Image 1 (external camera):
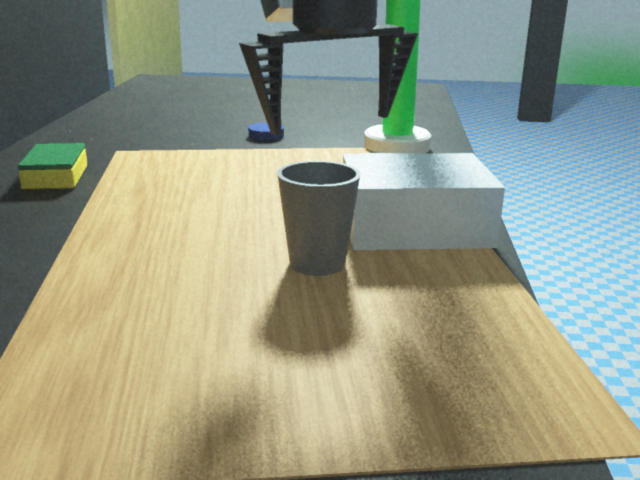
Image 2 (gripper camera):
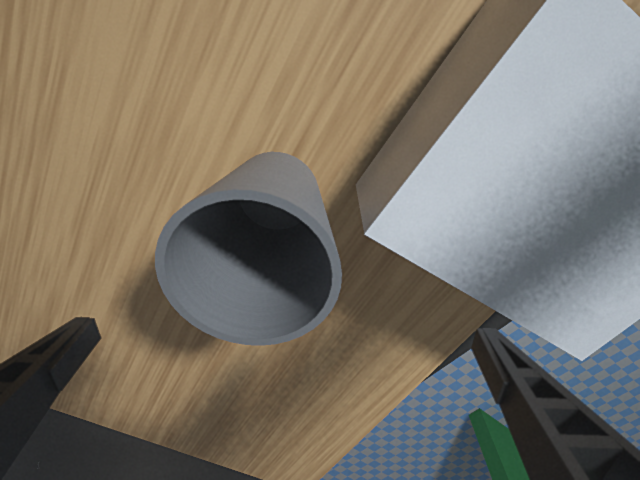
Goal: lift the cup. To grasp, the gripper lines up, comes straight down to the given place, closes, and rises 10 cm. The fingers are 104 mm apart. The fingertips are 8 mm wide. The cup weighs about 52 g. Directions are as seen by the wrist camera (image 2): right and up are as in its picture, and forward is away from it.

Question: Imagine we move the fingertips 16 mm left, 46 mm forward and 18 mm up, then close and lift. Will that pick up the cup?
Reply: Yes.
